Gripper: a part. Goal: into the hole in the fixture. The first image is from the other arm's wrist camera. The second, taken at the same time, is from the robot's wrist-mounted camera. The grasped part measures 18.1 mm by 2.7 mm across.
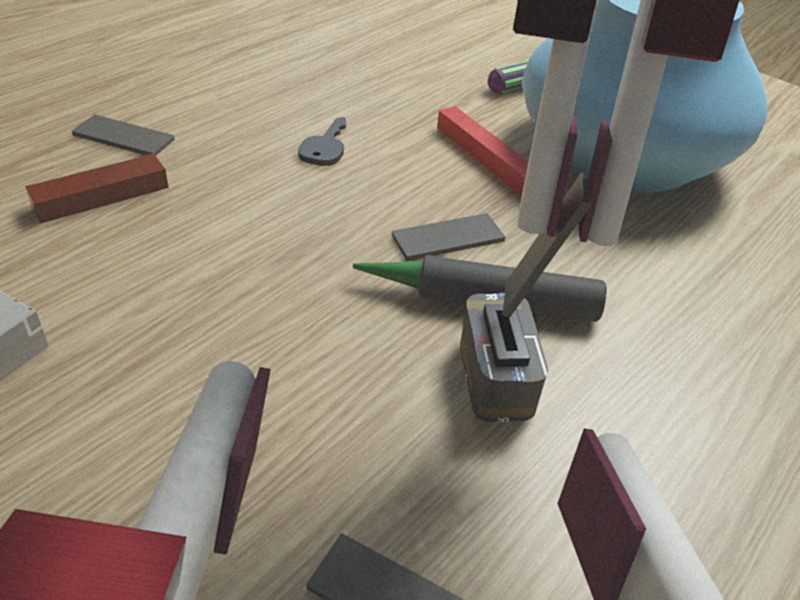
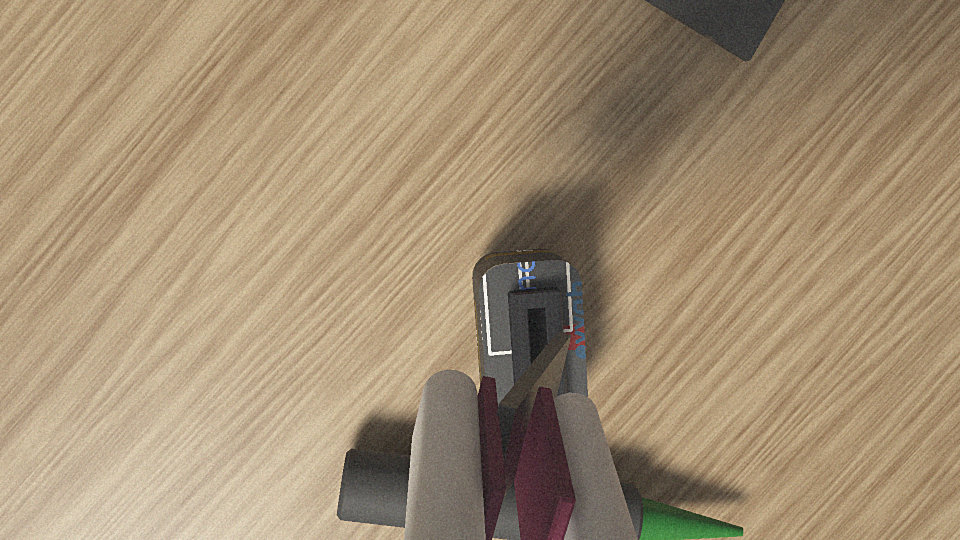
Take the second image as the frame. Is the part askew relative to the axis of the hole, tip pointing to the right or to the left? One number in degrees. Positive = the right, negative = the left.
+20

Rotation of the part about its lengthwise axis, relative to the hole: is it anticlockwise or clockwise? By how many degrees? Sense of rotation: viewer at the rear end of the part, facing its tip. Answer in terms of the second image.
Clockwise, 16 deg

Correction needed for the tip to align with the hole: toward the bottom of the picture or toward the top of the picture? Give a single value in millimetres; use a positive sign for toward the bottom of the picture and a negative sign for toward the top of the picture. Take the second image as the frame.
-1.9

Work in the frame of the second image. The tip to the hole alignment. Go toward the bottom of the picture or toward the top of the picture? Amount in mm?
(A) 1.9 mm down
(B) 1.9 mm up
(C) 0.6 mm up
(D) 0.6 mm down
B

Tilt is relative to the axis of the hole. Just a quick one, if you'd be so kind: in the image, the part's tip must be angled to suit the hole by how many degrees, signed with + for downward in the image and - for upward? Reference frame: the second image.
+2°

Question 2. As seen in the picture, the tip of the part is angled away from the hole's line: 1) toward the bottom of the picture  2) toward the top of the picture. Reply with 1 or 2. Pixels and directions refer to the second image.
2

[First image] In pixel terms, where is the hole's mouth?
[506, 329]

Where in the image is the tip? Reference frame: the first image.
[507, 300]

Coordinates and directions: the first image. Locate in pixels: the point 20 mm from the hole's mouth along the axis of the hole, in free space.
[516, 285]

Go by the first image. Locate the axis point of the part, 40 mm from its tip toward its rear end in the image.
[574, 204]

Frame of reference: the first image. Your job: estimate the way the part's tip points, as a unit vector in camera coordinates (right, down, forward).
[-0.41, 0.70, 0.59]

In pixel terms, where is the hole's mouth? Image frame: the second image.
[539, 352]

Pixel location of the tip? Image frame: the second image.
[554, 375]

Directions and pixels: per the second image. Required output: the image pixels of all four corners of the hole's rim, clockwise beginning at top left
[527, 309], [545, 307], [550, 395], [533, 396]

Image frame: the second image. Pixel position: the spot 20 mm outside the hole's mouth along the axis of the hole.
[554, 376]

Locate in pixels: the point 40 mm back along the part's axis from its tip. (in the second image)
[505, 447]

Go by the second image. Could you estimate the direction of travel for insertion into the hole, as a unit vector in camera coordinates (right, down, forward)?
[-0.08, -0.14, 0.99]

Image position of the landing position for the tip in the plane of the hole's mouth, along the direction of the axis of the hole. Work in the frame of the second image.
[545, 361]

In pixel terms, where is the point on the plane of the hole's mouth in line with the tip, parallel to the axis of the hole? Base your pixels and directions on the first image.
[501, 325]

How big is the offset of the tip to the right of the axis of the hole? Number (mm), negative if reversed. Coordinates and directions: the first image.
-1.8

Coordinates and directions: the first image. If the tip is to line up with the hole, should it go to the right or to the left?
Right
